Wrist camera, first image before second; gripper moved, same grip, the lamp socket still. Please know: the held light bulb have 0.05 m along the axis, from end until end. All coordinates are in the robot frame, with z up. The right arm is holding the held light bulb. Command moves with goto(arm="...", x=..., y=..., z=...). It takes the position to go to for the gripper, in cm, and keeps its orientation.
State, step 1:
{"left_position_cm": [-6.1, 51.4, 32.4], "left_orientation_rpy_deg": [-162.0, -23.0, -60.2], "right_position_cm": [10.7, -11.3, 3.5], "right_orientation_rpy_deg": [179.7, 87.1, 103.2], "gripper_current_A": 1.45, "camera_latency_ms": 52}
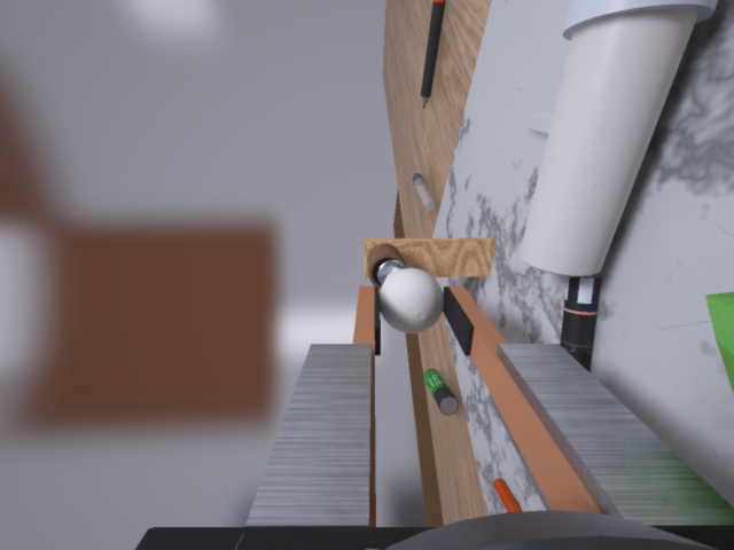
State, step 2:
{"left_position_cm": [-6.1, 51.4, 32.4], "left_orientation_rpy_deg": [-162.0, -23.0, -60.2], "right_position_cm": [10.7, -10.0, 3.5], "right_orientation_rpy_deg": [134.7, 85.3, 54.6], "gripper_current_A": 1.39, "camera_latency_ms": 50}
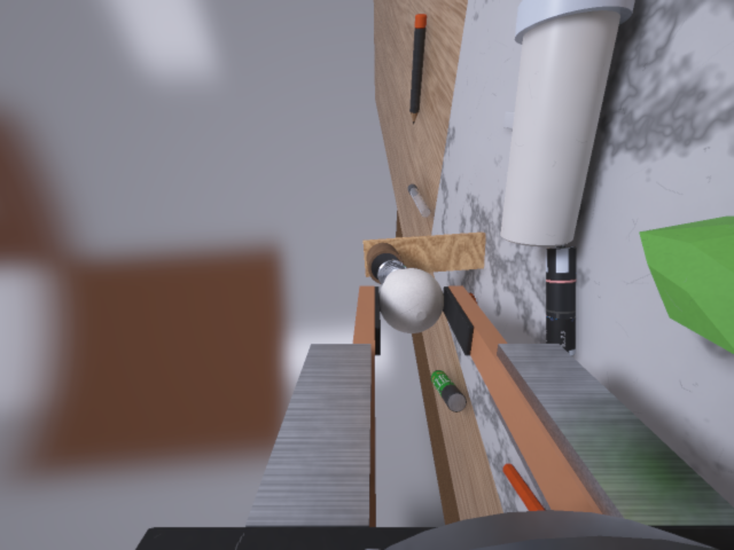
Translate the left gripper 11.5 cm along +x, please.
goto(arm="left", x=5.4, y=51.4, z=32.4)

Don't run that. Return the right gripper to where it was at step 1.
goto(arm="right", x=10.7, y=-11.3, z=3.5)

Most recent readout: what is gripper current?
1.39 A
